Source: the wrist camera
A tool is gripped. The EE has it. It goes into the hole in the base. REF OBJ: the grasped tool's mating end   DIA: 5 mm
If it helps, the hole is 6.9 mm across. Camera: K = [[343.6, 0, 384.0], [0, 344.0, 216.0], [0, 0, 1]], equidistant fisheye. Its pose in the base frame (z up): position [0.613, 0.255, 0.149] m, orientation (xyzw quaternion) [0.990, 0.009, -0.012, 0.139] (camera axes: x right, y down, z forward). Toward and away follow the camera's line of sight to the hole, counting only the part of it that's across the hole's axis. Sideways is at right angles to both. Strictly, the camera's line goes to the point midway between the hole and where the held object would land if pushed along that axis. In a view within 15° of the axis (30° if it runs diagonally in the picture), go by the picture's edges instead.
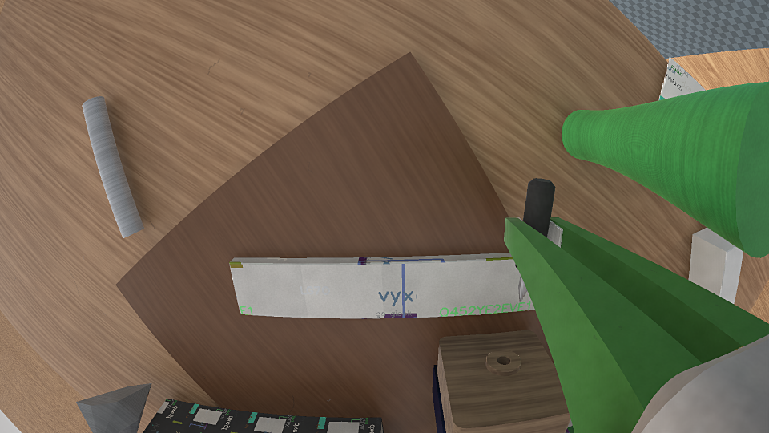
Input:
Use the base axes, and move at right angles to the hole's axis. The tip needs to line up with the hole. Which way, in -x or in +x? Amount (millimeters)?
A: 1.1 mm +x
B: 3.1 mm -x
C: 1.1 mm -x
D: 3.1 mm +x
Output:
B
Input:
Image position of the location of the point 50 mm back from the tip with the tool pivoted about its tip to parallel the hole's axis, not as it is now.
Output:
(531, 194)
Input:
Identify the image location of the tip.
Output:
(520, 301)
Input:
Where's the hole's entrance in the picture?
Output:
(503, 359)
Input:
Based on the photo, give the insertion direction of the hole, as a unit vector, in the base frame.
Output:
[0.05, -1.00, 0.00]
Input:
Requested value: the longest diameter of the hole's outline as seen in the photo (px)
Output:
13 px
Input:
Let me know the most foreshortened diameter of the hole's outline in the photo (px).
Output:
8 px
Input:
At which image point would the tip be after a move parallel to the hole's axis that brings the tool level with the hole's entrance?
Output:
(509, 360)
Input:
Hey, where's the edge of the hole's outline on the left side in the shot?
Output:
(497, 358)
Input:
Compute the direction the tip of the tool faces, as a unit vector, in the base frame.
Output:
[-0.02, -1.00, -0.03]
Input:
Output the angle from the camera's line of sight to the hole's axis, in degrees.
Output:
51 deg
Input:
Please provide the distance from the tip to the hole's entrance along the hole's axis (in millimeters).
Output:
34.9 mm
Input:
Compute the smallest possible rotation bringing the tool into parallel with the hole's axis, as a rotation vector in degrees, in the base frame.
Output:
[-2, 0, 4]
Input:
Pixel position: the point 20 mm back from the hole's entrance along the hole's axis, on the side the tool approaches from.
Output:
(509, 328)
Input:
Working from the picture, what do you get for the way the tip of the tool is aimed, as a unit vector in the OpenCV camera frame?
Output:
[-0.03, 0.95, 0.30]
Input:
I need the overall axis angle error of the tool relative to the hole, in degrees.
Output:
4 deg
